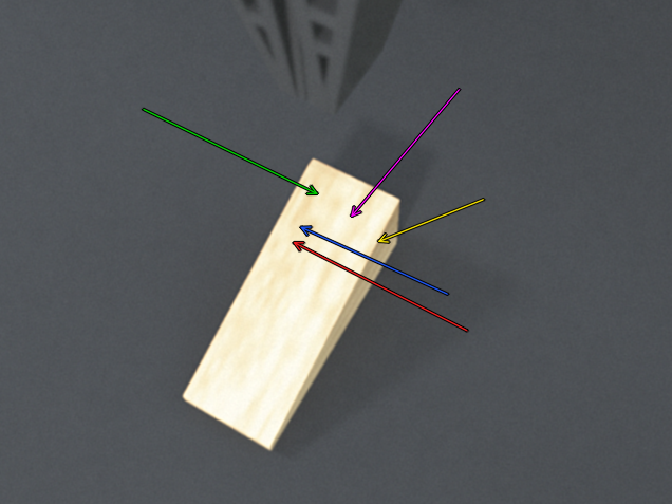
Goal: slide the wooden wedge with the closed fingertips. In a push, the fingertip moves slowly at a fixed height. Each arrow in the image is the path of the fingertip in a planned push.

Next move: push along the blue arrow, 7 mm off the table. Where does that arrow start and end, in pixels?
From (447, 294) to (301, 227)

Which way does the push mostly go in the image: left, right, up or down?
left

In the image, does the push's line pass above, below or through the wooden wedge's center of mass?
Above it

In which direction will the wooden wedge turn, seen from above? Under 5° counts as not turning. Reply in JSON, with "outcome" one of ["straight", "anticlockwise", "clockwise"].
{"outcome": "anticlockwise"}
